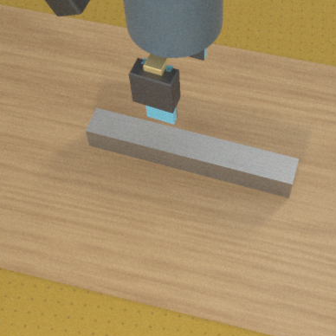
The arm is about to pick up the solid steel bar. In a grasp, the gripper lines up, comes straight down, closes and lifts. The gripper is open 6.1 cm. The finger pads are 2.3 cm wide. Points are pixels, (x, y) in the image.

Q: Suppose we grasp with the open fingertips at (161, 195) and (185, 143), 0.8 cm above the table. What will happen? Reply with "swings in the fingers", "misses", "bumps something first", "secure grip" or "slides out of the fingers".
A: bumps something first
